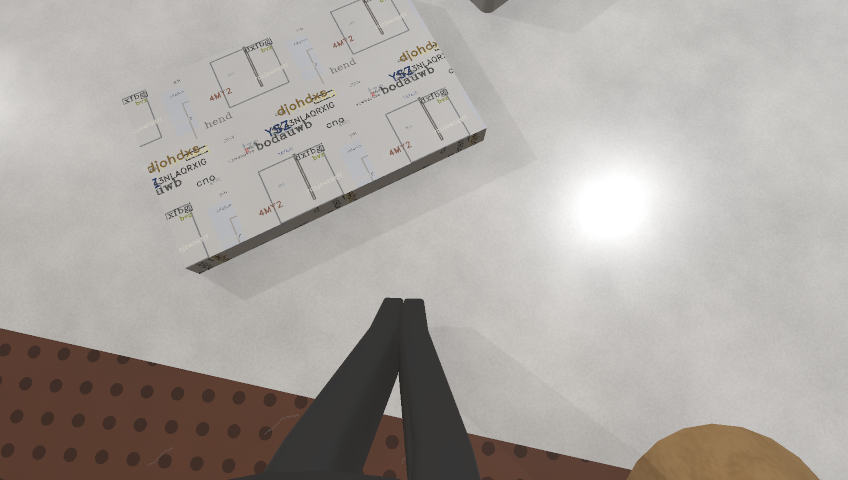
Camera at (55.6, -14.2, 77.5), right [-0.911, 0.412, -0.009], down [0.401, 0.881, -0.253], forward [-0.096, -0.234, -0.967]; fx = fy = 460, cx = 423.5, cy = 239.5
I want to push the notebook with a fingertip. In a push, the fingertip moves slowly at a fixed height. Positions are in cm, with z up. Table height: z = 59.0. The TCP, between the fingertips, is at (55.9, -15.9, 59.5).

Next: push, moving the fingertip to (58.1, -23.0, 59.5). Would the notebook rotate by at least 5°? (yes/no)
yes
